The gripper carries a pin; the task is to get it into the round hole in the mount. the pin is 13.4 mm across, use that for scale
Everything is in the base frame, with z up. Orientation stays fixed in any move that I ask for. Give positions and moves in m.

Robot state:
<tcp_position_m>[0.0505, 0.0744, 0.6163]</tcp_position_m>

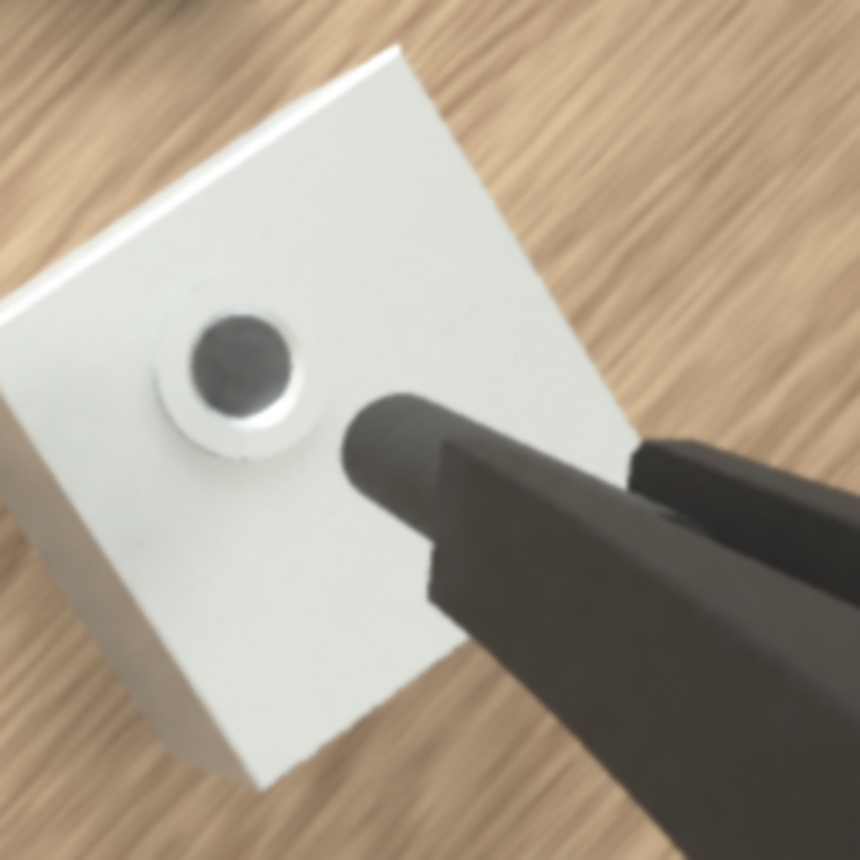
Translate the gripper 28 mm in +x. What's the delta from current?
[0.0280, 0.0000, 0.0000]
